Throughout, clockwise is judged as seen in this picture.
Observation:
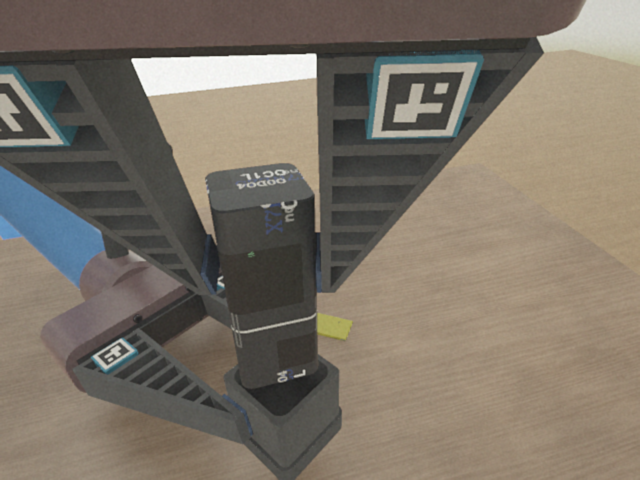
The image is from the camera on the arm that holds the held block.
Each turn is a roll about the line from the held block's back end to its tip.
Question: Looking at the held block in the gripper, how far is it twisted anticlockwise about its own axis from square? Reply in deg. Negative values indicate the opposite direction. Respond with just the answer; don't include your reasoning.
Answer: 17

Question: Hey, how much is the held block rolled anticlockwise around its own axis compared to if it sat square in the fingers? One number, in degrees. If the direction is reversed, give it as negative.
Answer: 17
